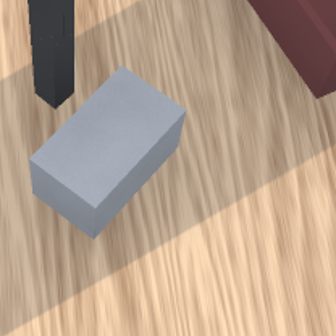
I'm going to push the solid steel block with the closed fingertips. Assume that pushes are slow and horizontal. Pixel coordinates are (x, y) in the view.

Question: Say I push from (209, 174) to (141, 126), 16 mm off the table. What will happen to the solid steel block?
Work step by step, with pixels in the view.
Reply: In the view, it goes mostly left.
The center of mass is at (107, 152).
The push's line passes above the center of mass.
Pushing left, above the center of mass, turns it counterclockwise.
Answer: It slides, and turns counterclockwise by about 25° (seen from above).
